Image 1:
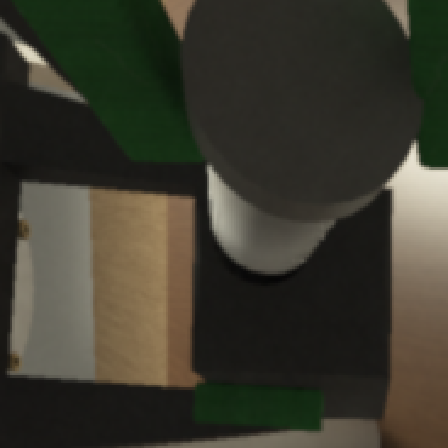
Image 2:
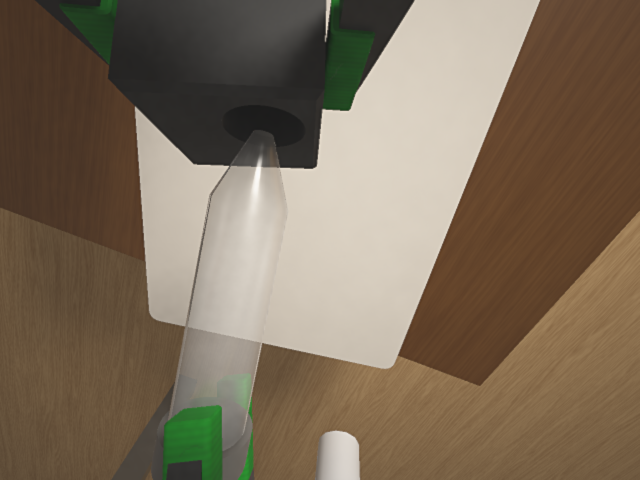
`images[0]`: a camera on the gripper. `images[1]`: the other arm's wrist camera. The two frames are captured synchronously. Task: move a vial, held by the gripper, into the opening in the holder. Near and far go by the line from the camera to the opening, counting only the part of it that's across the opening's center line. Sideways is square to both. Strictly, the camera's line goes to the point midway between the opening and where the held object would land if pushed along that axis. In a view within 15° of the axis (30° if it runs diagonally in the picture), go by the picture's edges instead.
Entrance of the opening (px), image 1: x=262, y=238
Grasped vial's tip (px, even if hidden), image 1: x=261, y=236
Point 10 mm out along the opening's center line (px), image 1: x=255, y=219
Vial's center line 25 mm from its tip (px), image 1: x=268, y=212
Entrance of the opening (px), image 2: x=264, y=128
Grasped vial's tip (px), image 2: x=263, y=133
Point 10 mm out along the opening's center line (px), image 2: x=262, y=167
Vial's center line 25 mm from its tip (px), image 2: x=245, y=230
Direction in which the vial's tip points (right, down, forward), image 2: [0.20, -0.98, -0.06]
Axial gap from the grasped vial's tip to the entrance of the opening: 1 mm
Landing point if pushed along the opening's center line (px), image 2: x=264, y=128
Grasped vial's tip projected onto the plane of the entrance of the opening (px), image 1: x=262, y=239
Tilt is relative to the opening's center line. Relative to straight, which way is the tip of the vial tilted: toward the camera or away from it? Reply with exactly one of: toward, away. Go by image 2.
toward
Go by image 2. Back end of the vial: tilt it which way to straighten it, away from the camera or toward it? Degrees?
Toward the camera, 13°
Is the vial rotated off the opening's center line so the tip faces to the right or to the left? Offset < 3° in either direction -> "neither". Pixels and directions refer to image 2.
Right
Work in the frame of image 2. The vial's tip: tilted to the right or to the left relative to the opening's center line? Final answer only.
Right
